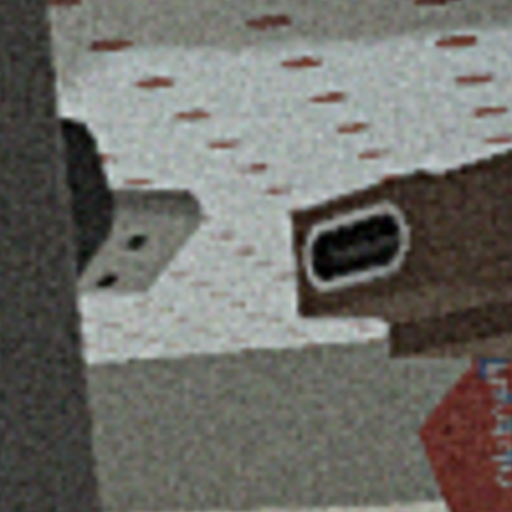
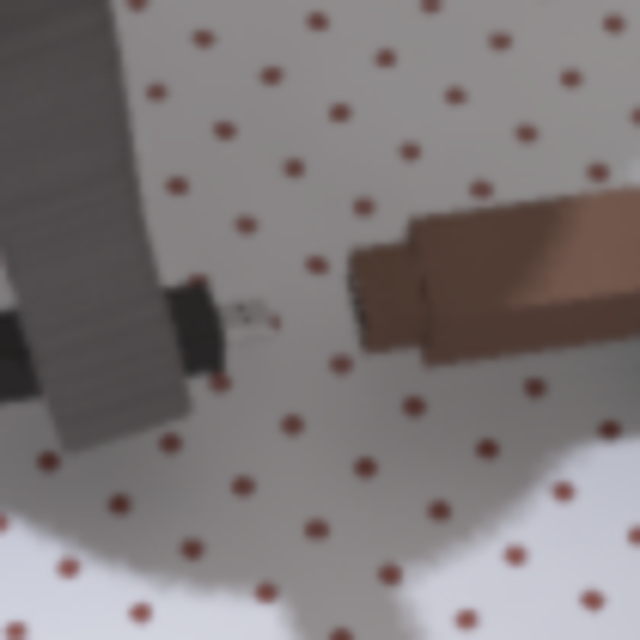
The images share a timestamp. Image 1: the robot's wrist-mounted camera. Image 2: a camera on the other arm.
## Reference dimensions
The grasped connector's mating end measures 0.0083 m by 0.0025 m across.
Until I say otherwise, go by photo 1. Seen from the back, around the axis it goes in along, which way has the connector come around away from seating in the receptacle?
Counterclockwise

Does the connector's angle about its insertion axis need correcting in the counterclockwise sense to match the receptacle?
No.
